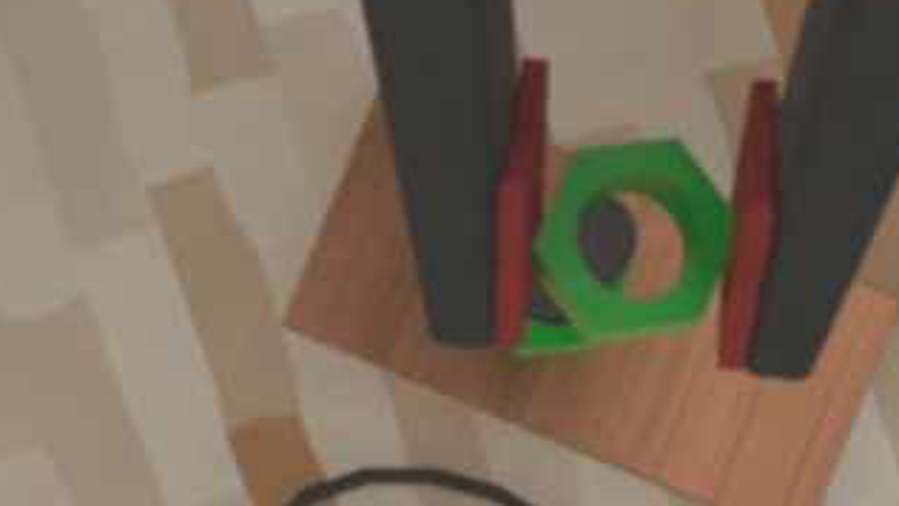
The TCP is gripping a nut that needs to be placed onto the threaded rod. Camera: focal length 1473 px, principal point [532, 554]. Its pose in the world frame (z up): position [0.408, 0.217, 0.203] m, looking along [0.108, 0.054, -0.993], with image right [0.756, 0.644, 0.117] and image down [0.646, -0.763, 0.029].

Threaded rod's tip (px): [591, 236]
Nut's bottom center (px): [624, 252]
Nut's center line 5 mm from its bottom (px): [632, 242]
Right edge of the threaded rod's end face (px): [638, 237]
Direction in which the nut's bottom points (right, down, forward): [-0.08, -0.03, 1.00]
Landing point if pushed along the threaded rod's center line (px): [601, 275]
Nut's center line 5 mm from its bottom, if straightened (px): [634, 242]
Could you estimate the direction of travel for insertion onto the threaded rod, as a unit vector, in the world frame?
[0.00, 0.00, -1.00]
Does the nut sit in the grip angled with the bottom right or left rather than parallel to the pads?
Left
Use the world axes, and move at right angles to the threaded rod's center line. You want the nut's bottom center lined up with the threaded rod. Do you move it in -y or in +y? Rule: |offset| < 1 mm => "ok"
+y
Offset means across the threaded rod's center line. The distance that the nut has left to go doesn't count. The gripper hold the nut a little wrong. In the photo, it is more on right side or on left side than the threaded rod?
Right side
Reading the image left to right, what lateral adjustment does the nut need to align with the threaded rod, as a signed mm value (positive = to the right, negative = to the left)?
-1 mm
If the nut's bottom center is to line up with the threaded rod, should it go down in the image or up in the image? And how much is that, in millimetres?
Up, 4 mm
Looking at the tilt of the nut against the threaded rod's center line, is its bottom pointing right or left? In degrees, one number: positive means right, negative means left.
+2
